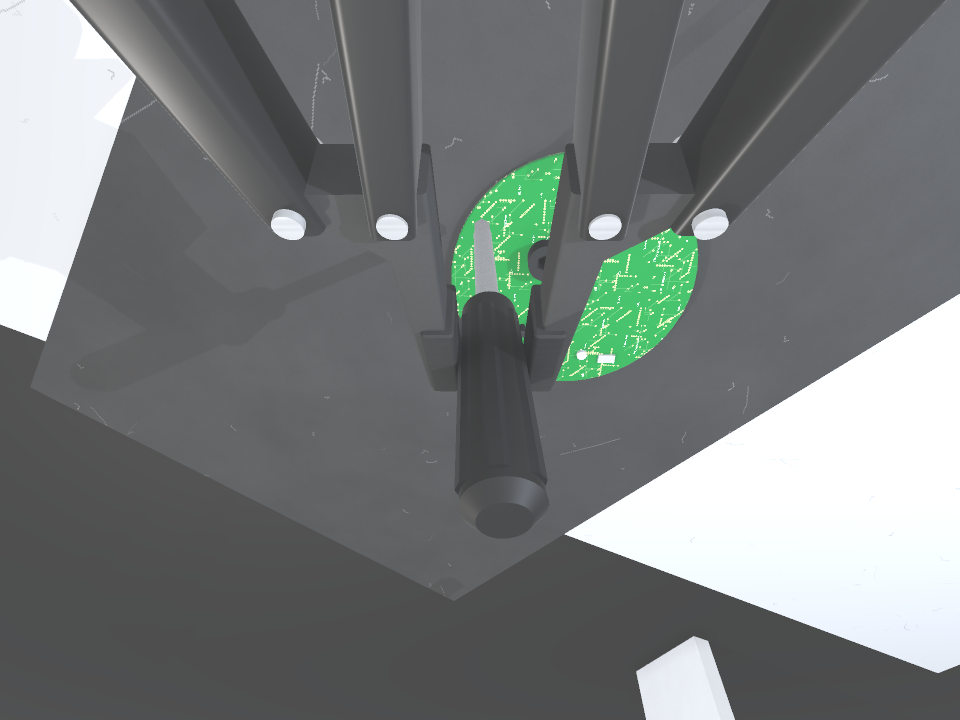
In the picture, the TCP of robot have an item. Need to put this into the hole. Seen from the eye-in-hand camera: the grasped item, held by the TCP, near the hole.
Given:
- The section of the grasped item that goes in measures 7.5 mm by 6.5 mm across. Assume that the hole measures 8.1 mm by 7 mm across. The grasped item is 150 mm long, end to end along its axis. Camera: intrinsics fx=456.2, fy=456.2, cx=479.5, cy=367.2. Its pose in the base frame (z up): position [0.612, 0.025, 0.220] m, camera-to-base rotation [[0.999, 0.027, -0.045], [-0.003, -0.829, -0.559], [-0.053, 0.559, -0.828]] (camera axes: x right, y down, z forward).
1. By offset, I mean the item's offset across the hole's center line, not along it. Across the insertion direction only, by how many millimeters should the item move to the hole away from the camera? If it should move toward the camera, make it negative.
+21.2 mm
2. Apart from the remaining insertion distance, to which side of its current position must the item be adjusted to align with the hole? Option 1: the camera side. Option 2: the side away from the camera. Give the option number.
2
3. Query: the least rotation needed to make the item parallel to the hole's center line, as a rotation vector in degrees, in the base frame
[-2, -4, 0]
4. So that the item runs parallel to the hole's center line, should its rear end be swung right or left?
Left
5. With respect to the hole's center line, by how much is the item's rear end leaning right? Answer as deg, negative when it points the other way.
4
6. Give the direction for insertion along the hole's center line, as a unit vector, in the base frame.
[0.00, 0.00, -1.00]
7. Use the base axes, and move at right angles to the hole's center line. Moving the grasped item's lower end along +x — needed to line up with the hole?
Yes
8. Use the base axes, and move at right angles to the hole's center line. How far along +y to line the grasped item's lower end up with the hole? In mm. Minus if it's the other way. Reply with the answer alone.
-19.0
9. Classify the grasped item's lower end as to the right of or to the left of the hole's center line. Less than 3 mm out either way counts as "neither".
Left
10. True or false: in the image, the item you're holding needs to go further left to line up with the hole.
False
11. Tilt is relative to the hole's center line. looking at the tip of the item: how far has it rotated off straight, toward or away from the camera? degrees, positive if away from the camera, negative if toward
-2°
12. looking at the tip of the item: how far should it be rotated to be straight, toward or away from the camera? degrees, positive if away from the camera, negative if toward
+2°
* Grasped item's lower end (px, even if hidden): (481, 226)
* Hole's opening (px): (546, 264)
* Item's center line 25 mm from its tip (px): (483, 247)
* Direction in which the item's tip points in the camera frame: [-0.02, -0.59, 0.81]
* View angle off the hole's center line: 22 degrees
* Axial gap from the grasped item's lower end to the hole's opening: 5.9 mm
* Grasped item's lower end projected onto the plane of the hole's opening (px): (482, 222)
